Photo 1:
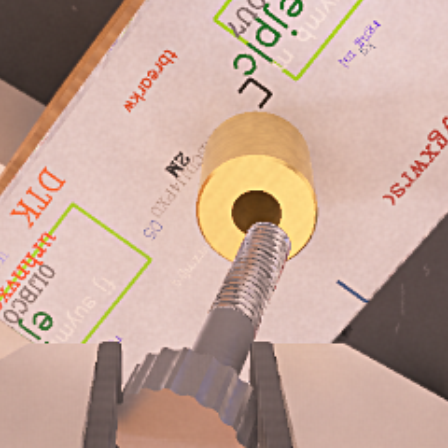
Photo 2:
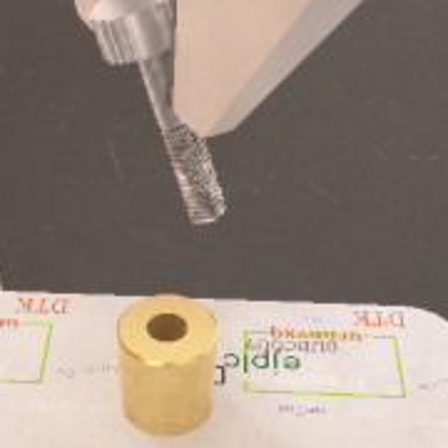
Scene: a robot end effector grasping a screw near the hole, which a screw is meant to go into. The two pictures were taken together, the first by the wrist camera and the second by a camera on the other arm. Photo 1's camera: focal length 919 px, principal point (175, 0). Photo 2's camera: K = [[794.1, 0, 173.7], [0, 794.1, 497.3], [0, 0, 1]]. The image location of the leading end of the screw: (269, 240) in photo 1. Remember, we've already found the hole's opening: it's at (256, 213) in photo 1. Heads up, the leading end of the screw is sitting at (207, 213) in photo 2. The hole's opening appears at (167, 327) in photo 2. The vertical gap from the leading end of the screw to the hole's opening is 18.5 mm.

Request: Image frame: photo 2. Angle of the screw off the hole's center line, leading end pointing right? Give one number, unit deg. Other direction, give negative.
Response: 19

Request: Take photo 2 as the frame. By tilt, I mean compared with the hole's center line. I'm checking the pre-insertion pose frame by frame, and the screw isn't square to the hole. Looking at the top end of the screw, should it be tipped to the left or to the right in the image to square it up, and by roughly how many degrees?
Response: To the right, about 19°

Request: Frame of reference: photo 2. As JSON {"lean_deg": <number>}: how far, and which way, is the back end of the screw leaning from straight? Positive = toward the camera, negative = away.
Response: {"lean_deg": -7}

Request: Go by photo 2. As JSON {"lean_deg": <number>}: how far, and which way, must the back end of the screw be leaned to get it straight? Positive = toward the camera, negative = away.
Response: {"lean_deg": 7}
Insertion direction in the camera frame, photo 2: [-0.01, 0.57, 0.82]
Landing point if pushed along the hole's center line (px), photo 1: (267, 171)
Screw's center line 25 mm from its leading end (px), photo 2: (145, 15)
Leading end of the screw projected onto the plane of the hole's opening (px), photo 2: (202, 317)
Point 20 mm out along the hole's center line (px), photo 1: (256, 296)
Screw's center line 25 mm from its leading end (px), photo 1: (187, 425)
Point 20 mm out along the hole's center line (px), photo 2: (167, 214)
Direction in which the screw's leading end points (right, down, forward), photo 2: [0.31, 0.64, 0.71]

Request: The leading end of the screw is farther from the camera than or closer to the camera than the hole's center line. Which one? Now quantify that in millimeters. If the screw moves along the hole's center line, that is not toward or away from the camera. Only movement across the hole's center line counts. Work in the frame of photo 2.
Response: Farther, 2.3 mm

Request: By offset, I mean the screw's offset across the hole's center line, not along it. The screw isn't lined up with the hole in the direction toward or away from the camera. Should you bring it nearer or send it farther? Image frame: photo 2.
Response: Nearer

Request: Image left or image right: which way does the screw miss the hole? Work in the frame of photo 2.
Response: Image right

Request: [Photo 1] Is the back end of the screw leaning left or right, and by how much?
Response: Left, 16°
